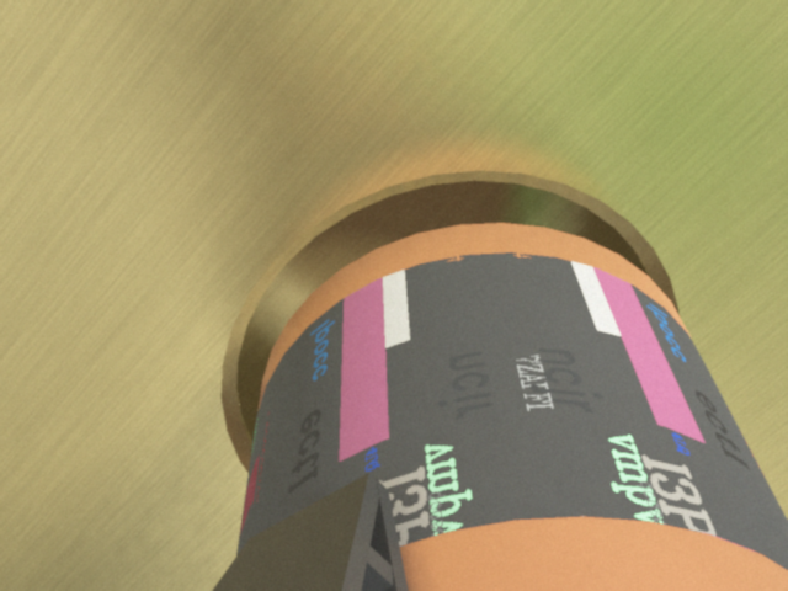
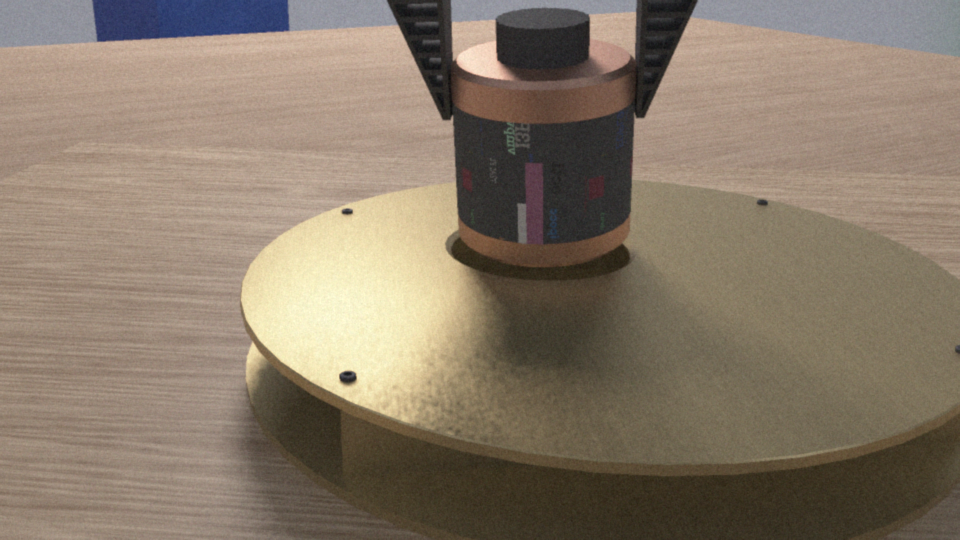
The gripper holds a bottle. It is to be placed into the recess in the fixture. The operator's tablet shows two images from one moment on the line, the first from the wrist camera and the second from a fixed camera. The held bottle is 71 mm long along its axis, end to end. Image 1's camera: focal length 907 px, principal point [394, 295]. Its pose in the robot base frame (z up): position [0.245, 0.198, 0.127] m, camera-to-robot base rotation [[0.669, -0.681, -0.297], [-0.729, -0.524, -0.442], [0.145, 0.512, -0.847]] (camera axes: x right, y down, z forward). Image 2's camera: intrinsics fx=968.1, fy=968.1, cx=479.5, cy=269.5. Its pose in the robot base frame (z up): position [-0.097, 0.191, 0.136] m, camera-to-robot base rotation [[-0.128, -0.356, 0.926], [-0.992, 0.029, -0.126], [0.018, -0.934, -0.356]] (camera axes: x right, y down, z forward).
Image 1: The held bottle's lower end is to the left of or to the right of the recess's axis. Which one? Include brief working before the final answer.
Leading end at [476, 404], recess at [457, 386]
Gap along the axis ≈ 4.6 mm
Pushed straight in, it lands at [469, 384]
Its miss has a component of 12.1 px to the right
Scale that way ≈ 7.23 px/mm
Offset = 12.1 / 7.23 = 1.7 mm
Answer: Right

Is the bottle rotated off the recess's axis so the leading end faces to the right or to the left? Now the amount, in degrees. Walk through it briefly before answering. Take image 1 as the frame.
Leading end at [476, 404]
20 mm back along its center line: [495, 515]
If it were straight, that would be at [515, 510]
The difference has a component of 20.4 px to the left
At about 8.66 px/mm, that's 20.4 / 8.66 = 2.4 mm
Its rear end leans asin(2.4 / 20) = 7° that way, so its leading end points to the right
Answer: 7 degrees right
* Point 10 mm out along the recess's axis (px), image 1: [472, 432]
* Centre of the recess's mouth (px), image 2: [540, 245]
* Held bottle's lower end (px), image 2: [543, 231]
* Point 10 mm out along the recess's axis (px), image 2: [541, 217]
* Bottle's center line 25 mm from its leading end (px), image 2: [543, 161]
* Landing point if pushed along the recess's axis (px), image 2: [543, 244]

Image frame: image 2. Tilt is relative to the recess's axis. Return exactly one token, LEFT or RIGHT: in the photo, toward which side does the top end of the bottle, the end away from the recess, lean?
LEFT

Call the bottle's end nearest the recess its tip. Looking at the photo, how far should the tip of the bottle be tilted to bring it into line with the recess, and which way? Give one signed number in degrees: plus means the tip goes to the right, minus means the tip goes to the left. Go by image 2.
-3°
